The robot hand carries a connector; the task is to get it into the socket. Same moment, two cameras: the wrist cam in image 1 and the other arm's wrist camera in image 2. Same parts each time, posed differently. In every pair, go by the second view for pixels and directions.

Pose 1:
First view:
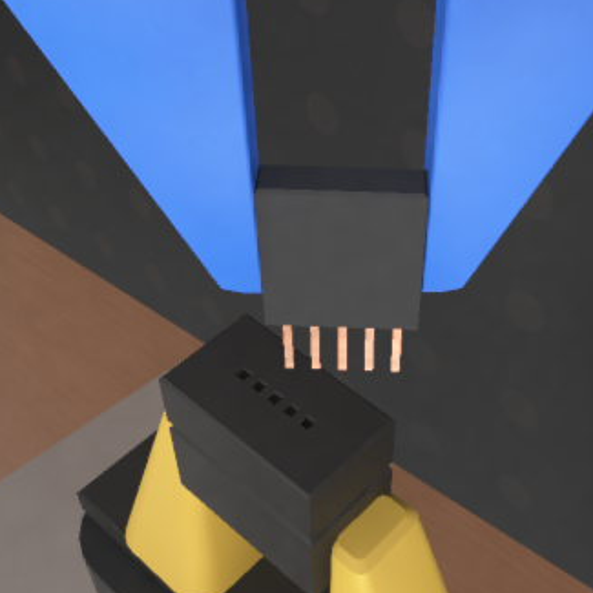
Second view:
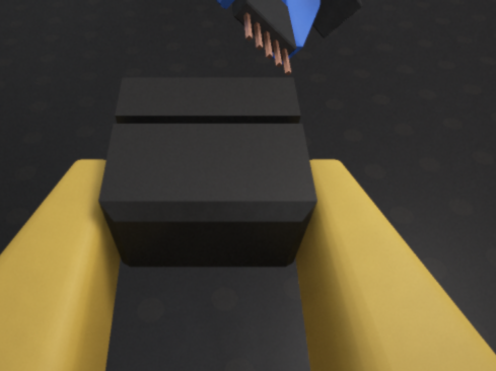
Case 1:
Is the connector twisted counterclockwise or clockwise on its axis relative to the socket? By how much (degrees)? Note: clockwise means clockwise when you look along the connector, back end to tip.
counterclockwise, 40°

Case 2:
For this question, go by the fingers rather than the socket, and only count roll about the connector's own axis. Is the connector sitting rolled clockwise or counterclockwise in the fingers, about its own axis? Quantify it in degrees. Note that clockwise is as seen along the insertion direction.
clockwise, 3°

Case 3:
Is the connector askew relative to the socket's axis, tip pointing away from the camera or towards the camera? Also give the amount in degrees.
0°

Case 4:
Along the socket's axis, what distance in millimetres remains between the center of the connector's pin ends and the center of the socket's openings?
15.1 mm

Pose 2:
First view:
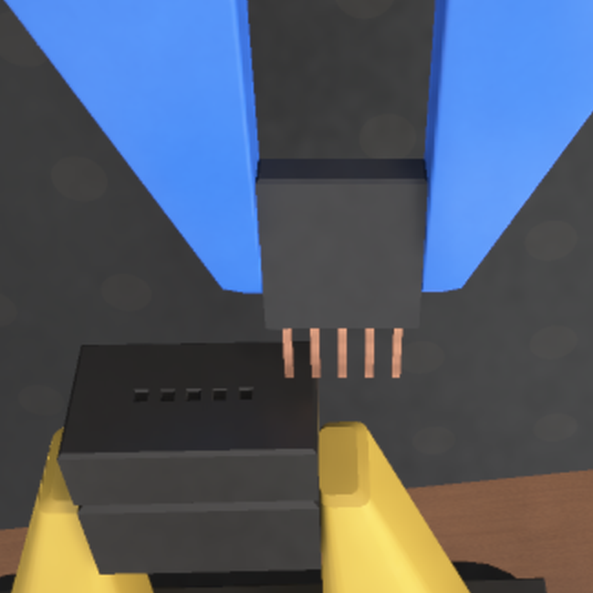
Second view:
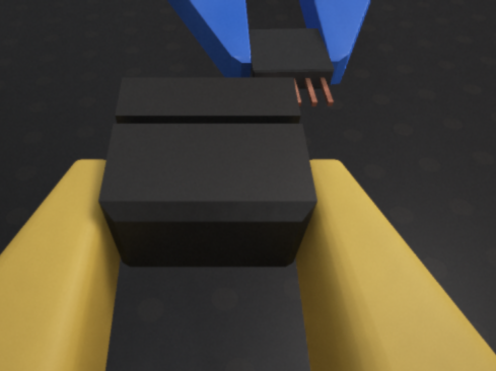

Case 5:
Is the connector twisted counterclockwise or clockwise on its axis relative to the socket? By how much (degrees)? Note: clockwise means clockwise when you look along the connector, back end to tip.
clockwise, 1°

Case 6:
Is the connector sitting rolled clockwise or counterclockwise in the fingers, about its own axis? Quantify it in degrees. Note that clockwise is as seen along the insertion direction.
0°

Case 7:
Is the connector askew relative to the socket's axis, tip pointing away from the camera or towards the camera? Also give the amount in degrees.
towards, 6°

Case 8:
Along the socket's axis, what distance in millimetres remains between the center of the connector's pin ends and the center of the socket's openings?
2.7 mm

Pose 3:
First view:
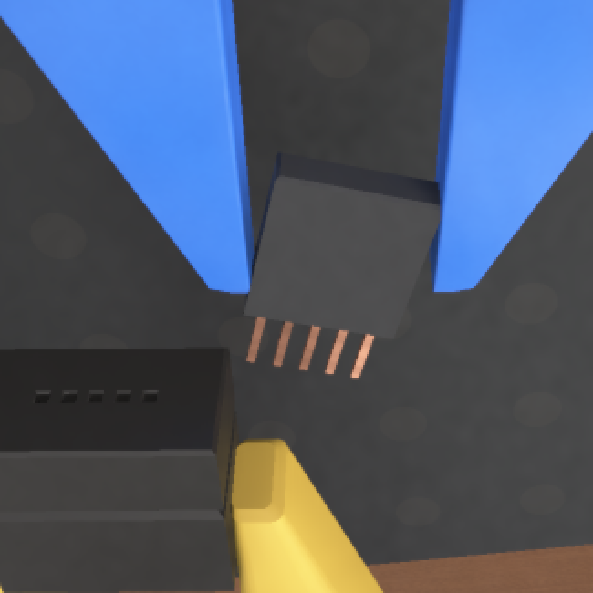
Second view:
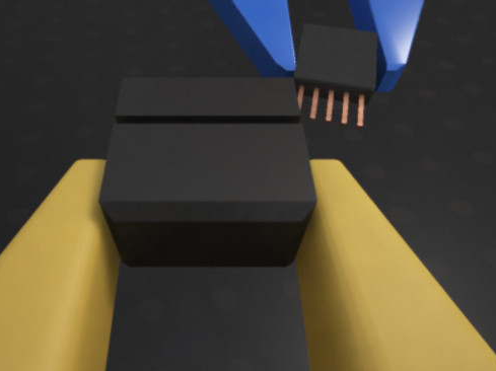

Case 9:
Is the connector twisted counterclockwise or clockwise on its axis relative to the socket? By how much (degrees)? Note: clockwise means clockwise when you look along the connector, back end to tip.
0°

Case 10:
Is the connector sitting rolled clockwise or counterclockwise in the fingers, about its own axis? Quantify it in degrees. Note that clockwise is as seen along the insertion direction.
0°

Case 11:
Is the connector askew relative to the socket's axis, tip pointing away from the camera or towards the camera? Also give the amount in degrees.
0°

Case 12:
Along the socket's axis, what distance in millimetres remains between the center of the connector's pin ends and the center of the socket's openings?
1.4 mm
